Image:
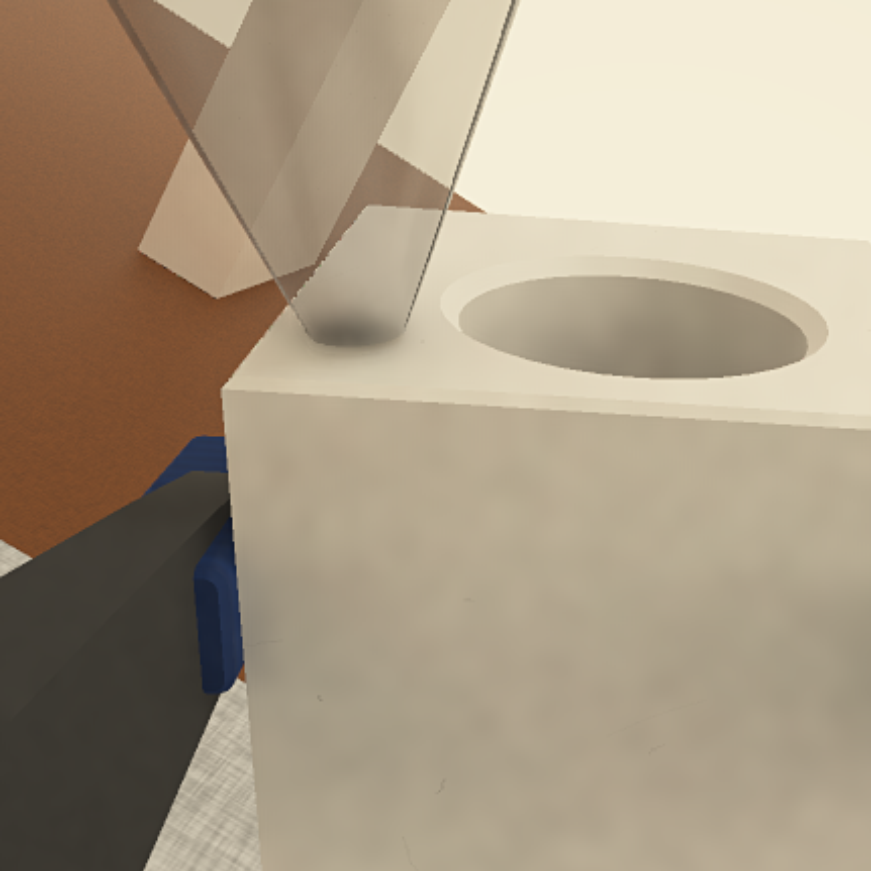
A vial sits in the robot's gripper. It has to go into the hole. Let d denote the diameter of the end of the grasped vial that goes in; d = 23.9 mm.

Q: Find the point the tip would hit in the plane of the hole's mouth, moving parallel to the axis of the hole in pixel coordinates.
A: [357, 335]
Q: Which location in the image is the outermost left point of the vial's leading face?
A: [308, 332]
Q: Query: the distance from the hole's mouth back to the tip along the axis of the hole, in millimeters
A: 0.3 mm
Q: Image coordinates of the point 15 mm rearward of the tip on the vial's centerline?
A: [330, 76]
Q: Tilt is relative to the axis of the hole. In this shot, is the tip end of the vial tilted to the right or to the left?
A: It's tilted to the right.
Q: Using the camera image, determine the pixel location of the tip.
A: [357, 330]
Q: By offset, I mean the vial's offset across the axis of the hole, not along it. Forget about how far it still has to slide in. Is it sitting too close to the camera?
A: Yes
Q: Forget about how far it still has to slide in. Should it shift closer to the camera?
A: No
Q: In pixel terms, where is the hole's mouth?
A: [635, 309]
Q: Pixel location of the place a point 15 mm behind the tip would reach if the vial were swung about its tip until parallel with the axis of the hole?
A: [349, 77]
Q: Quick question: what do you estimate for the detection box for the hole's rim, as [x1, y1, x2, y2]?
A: [458, 260, 810, 371]
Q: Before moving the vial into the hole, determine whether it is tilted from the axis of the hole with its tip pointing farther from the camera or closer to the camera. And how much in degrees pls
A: 0°
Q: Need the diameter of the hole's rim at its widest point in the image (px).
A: 353 px
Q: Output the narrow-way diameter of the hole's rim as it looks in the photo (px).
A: 108 px
